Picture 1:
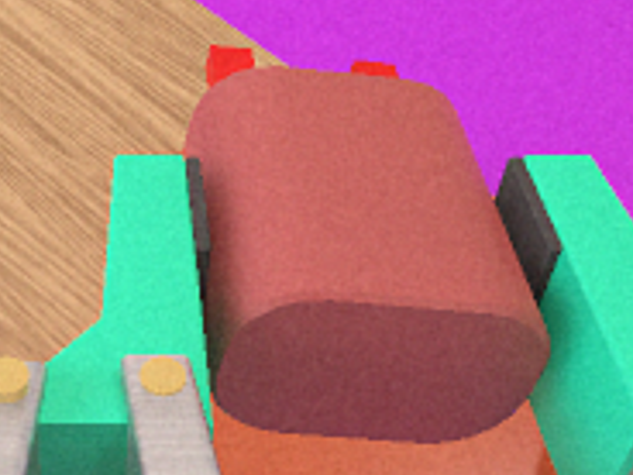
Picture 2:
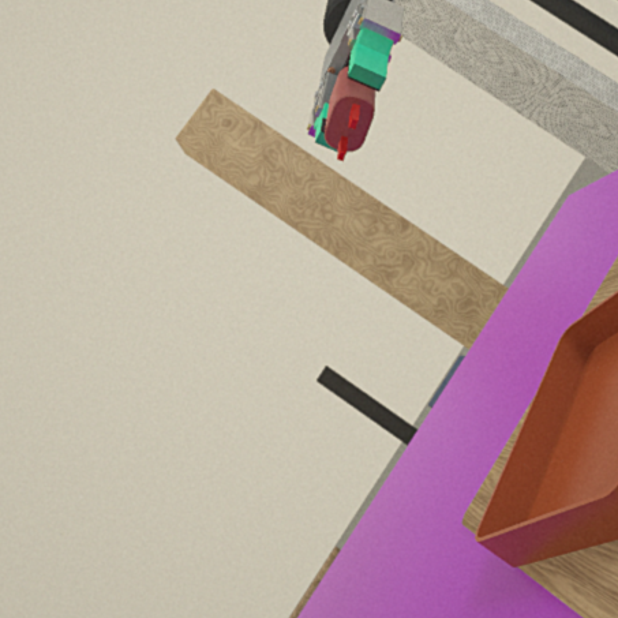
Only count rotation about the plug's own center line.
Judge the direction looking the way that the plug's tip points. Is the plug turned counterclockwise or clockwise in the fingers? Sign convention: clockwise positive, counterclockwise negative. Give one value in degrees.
7
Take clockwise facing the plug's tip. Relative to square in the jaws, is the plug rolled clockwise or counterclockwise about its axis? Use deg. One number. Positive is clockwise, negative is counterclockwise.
-7
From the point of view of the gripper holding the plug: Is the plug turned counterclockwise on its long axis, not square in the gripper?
No
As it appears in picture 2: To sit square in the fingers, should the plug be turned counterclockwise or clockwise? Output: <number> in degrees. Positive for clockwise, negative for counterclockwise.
7
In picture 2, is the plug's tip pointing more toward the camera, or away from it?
Toward
